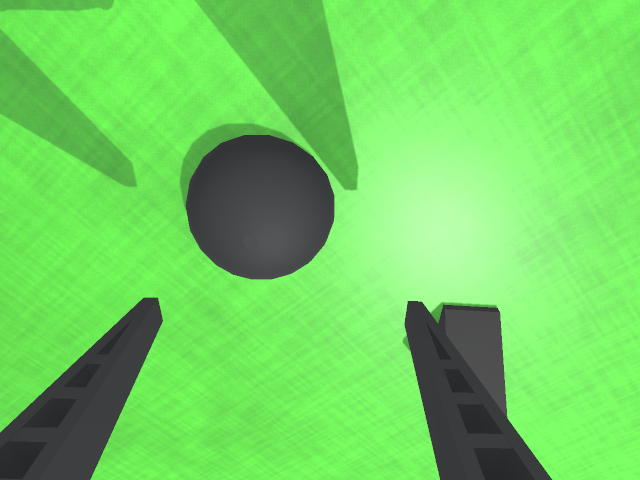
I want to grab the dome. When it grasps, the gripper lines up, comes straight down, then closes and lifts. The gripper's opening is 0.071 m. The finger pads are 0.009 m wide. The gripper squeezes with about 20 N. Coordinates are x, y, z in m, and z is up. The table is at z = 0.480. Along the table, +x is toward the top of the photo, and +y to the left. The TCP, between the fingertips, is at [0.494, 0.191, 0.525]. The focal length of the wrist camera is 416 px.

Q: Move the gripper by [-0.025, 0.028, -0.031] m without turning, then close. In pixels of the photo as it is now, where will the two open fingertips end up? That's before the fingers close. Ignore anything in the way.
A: [126, 310] and [311, 313]

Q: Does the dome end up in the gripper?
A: No
